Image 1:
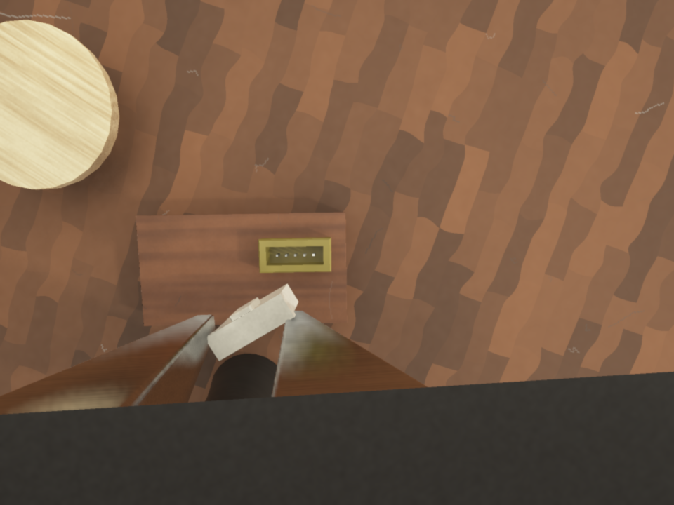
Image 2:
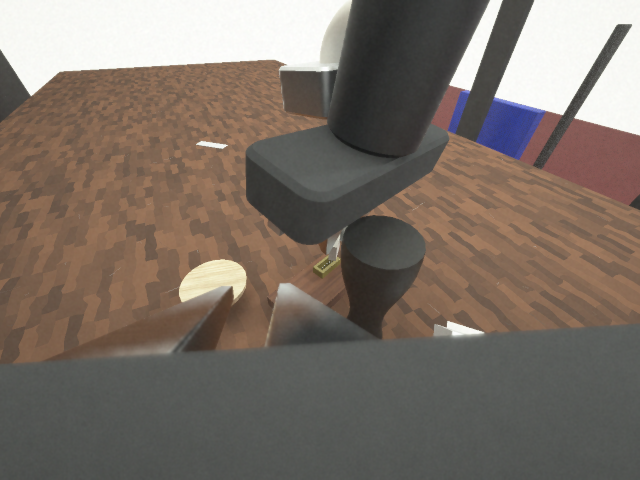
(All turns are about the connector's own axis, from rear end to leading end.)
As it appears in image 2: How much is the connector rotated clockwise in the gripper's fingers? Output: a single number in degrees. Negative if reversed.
-29.3
